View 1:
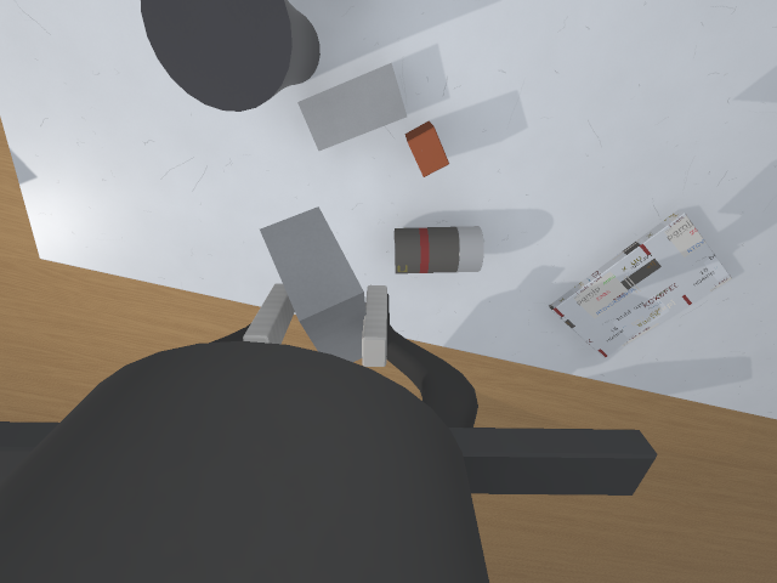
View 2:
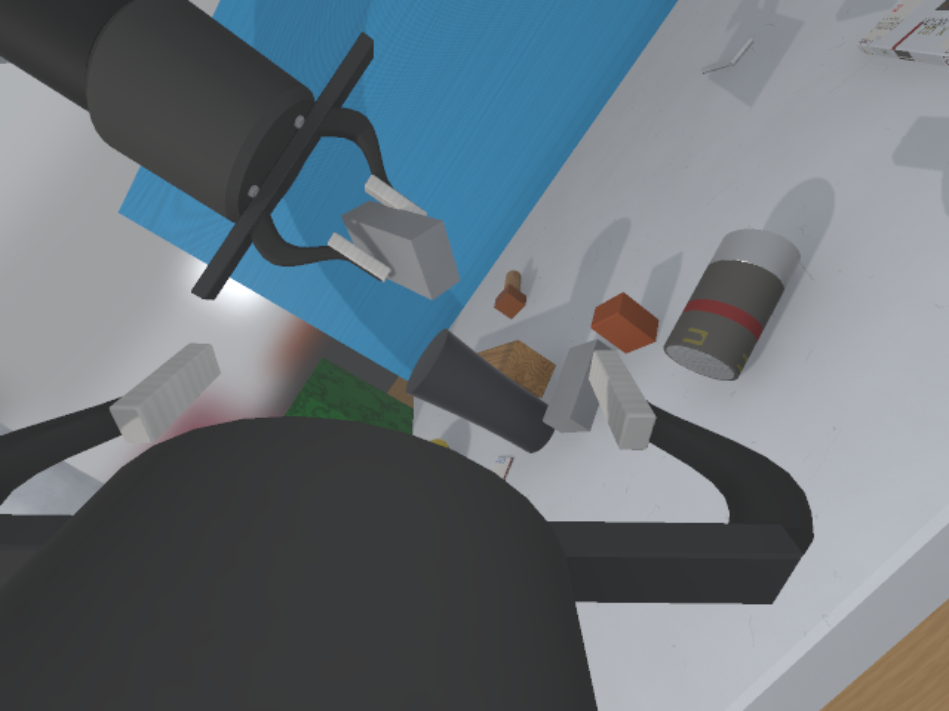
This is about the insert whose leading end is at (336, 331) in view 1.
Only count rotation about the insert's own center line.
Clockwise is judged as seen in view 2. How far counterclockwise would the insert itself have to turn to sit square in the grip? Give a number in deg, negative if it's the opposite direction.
28

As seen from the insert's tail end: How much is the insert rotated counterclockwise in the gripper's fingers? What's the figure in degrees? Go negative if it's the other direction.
28

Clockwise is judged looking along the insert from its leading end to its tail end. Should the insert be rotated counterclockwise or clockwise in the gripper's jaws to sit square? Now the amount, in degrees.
counterclockwise, 28°
